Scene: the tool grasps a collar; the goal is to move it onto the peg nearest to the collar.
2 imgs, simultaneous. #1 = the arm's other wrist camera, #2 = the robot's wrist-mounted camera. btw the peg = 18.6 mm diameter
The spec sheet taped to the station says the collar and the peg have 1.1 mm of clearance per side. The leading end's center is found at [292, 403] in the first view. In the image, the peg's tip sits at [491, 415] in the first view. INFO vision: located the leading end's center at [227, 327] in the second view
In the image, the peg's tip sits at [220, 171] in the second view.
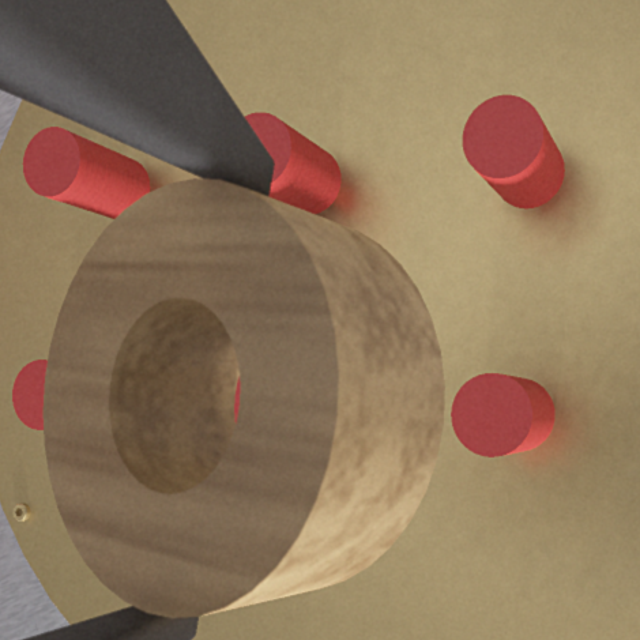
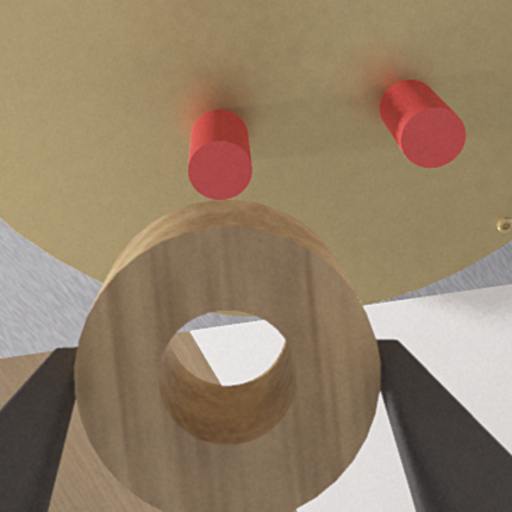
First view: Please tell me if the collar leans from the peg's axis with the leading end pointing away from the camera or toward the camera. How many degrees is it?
14° toward
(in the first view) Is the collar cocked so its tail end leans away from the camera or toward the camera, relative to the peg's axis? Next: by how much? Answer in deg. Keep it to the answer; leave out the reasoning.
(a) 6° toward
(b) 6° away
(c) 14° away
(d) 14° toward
c
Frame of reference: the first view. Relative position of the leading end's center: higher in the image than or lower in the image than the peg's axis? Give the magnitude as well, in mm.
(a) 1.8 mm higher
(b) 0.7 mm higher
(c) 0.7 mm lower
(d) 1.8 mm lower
a
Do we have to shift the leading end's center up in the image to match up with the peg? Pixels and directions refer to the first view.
No
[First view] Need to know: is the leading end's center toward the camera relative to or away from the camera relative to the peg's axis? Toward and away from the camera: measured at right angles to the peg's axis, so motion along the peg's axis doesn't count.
Away
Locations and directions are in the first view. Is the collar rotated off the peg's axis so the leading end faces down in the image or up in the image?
Down
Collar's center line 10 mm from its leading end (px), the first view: [230, 399]
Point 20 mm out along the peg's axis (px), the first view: [463, 415]
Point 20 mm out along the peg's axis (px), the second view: [220, 203]
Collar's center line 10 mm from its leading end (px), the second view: [227, 353]
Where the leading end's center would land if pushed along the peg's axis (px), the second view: [222, 154]
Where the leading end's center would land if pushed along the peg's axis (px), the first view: [470, 406]
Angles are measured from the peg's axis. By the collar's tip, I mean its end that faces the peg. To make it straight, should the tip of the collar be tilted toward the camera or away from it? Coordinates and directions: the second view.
The tip should be tilted 14° toward the camera.
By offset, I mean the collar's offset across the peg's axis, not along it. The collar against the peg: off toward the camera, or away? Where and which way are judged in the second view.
toward the camera
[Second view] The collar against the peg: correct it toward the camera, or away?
away
